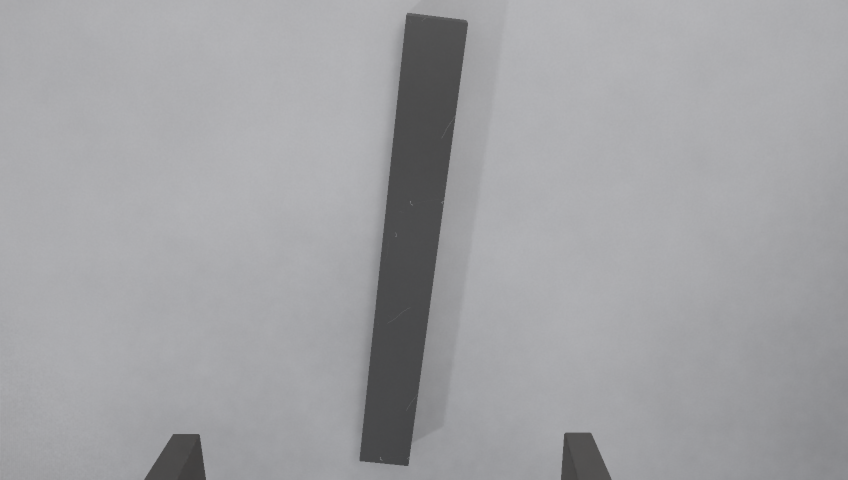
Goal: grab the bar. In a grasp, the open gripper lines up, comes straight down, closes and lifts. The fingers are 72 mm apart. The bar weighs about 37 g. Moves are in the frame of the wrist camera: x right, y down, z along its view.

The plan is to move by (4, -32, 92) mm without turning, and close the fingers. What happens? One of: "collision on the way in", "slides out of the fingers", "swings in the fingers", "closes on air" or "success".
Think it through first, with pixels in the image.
Open fingertips: (301, 281) and (519, 279)
Their height above the table: 24 mm
Way in: clear.
Between the pads: nothing. They close 11 mm short of it.
Answer: closes on air

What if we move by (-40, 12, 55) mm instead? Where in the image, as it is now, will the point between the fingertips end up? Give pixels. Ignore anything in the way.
(251, 448)

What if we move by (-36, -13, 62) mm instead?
(268, 352)

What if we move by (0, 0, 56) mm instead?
(394, 403)

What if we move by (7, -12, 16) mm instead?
(418, 390)

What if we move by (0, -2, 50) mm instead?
(393, 399)

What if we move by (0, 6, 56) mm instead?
(394, 423)

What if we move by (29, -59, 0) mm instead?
(527, 172)
